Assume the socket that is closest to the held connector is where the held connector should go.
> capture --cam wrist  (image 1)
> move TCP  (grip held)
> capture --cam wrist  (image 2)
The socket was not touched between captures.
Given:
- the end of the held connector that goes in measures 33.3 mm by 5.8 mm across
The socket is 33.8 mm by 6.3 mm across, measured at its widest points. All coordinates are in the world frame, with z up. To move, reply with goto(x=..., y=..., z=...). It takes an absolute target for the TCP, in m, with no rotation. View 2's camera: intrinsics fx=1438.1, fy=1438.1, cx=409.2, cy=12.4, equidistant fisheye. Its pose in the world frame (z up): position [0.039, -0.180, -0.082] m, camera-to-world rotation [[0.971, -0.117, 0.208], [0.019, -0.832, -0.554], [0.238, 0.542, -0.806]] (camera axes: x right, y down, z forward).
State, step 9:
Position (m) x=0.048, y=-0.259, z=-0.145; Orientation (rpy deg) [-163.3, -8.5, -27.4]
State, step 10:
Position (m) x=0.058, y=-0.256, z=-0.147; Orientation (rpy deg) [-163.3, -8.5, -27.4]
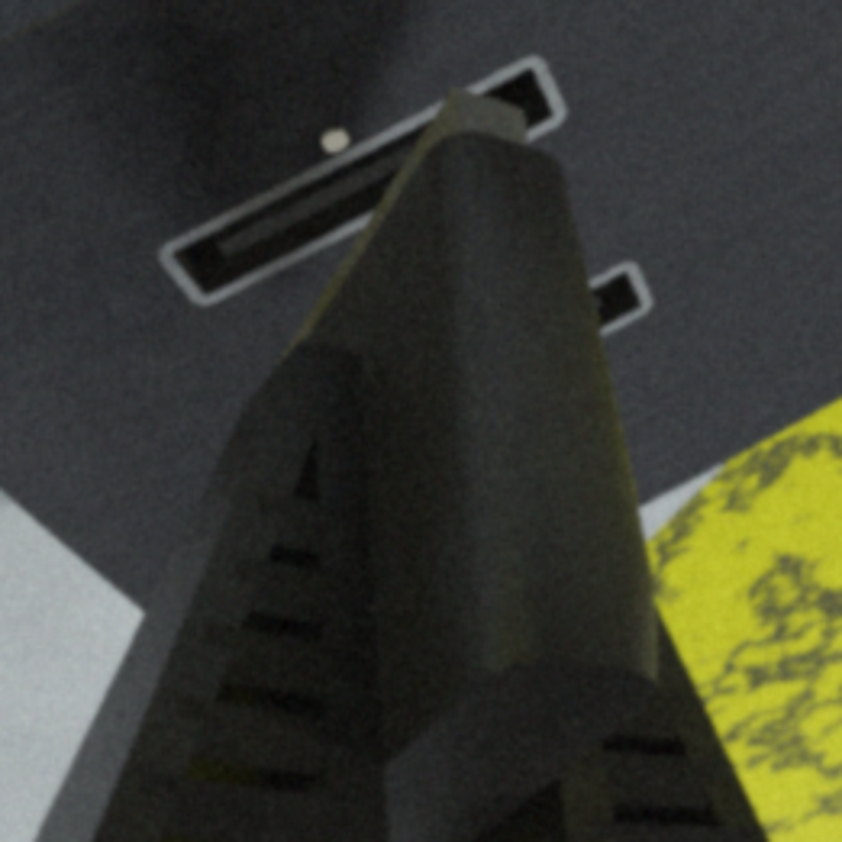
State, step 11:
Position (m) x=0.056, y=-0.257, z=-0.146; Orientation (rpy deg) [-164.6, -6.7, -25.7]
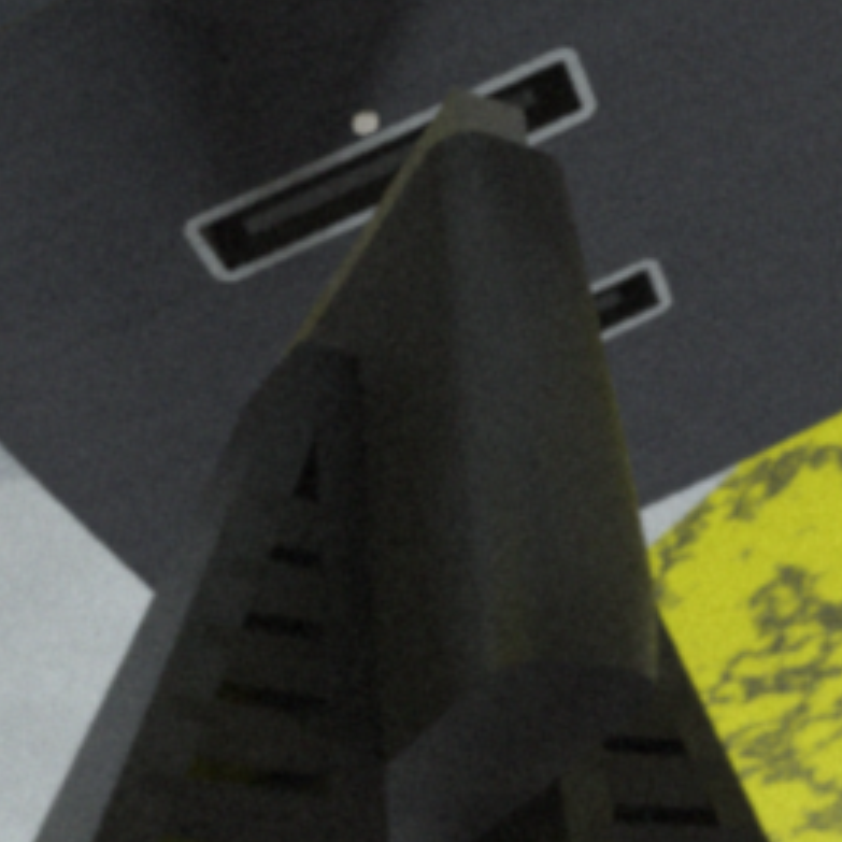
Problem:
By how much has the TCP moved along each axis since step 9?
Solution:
x=0.008, y=0.002, z=-0.001

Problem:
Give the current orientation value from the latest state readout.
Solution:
[-164.6, -6.7, -25.7]

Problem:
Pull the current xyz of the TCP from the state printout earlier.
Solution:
x=0.056, y=-0.257, z=-0.146
